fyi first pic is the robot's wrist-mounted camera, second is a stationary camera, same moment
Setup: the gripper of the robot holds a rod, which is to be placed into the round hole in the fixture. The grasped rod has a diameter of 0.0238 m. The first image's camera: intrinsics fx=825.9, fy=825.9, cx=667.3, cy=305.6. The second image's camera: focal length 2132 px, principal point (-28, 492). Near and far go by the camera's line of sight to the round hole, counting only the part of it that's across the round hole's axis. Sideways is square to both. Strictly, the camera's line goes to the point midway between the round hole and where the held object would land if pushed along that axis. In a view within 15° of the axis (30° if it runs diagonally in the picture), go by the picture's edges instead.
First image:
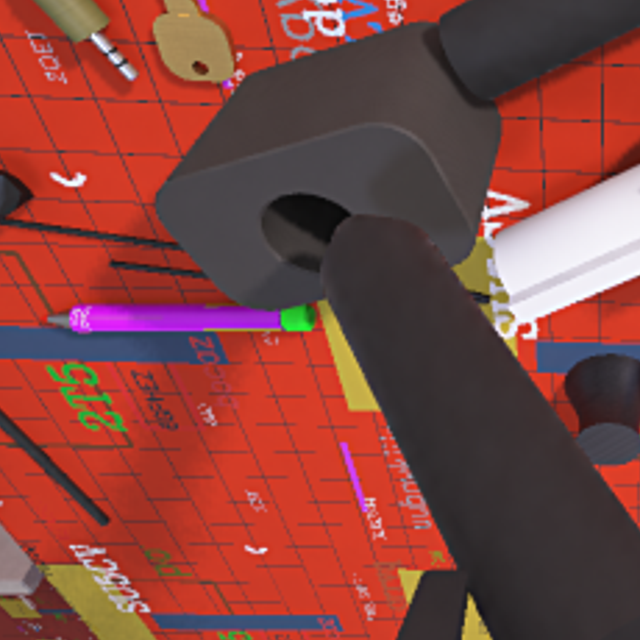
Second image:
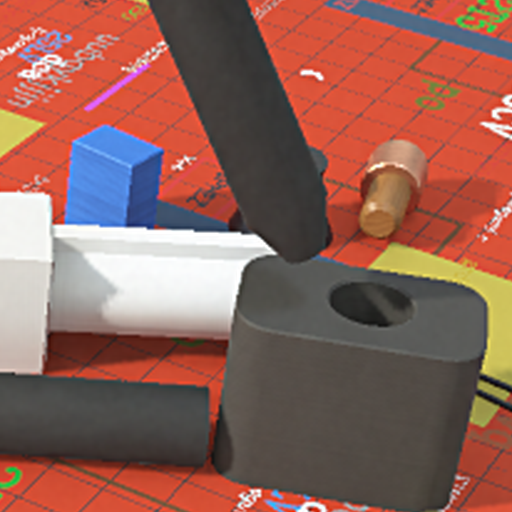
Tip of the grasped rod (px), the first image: (361, 237)
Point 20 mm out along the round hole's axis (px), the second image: (384, 239)
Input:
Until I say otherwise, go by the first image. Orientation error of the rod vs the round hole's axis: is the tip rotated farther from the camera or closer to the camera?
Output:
Farther
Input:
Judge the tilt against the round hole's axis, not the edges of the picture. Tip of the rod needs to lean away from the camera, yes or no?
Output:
No
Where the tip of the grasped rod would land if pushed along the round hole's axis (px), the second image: (297, 300)
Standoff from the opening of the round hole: 15.5 mm
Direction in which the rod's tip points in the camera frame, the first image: [-0.53, -0.52, 0.68]
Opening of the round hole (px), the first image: (313, 236)
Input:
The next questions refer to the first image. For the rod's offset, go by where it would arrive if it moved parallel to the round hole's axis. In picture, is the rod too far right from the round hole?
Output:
Yes
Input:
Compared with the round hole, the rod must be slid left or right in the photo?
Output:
Left
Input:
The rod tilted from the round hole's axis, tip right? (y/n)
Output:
No
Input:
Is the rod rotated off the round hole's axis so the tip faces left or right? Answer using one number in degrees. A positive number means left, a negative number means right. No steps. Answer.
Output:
23
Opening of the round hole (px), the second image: (372, 302)
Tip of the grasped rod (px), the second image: (305, 252)
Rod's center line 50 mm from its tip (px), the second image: (236, 91)
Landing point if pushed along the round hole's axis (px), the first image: (378, 196)
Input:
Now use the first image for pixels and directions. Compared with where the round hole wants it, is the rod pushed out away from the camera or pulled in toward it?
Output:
Pulled in
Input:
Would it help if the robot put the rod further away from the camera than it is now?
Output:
Yes
